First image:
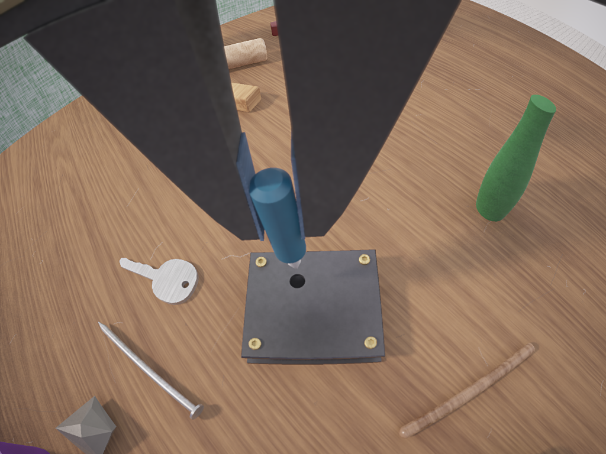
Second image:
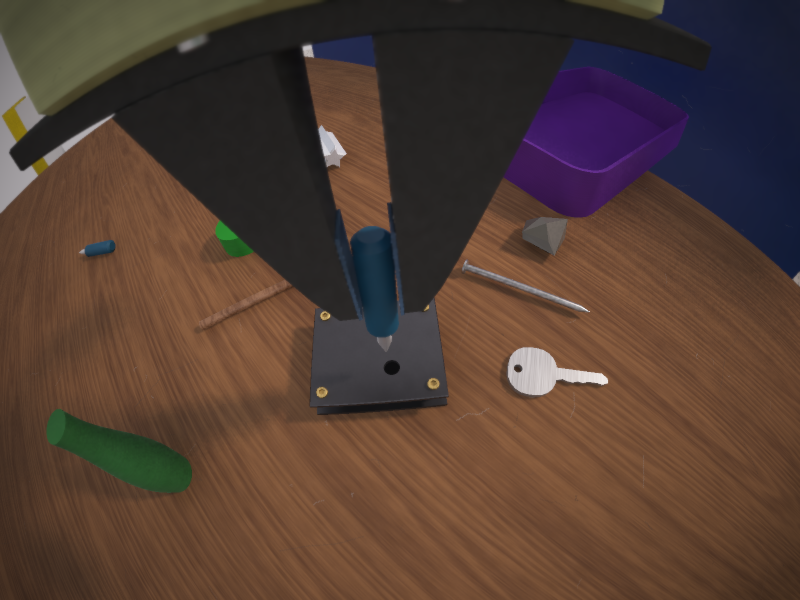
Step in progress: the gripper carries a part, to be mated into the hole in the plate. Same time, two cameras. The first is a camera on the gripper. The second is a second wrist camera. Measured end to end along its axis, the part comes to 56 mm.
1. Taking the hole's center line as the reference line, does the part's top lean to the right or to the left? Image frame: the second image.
right
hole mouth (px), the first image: (297, 281)
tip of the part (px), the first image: (296, 268)
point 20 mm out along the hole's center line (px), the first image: (292, 258)
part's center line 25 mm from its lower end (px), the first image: (287, 238)
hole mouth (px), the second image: (391, 367)
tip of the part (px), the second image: (386, 351)
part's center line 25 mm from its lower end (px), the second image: (380, 310)
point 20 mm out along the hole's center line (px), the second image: (386, 345)
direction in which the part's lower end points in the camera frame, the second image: [0.04, 0.64, 0.77]
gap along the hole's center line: 13.6 mm
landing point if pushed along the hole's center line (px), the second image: (389, 365)
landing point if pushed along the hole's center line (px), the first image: (299, 282)

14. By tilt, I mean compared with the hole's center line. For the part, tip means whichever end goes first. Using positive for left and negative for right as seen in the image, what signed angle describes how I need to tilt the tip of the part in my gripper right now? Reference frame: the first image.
3°

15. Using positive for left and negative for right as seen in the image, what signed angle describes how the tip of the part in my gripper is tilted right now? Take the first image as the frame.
-3°
